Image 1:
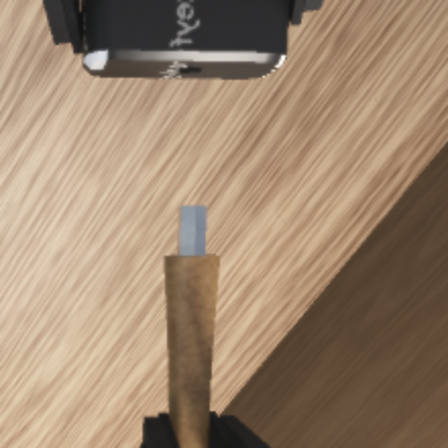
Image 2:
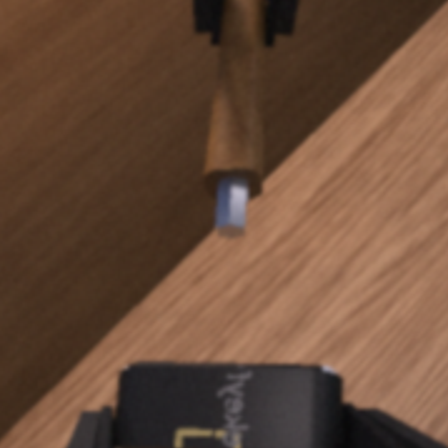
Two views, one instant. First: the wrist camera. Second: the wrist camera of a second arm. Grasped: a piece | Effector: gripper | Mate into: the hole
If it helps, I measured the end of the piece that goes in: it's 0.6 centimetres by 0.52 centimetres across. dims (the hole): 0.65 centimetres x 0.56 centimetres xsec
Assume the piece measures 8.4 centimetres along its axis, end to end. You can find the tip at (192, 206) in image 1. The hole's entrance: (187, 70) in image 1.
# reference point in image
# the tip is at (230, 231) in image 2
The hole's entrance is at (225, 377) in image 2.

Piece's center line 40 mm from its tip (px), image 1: (189, 400)
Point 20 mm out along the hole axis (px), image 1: (186, 174)
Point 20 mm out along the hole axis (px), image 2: (231, 277)
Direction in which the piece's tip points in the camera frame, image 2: [-0.08, 0.96, -0.26]
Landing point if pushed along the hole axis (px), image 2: (222, 366)
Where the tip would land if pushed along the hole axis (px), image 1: (194, 63)

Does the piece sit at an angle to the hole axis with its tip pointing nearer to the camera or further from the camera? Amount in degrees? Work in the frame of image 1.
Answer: 0°

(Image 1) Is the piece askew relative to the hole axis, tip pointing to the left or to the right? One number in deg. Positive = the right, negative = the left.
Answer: 0

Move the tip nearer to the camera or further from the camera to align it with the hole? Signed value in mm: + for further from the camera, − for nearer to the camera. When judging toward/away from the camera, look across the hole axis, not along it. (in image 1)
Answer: 6

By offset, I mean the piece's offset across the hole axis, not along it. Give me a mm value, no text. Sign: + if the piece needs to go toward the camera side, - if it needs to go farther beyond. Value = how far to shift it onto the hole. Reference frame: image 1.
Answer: -6

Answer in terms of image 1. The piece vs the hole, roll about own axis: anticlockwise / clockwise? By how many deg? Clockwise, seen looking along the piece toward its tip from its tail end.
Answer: Can't tell exactly from this view: somewhere between 23° clockwise and 9° anticlockwise. A closer look or another angle would help.
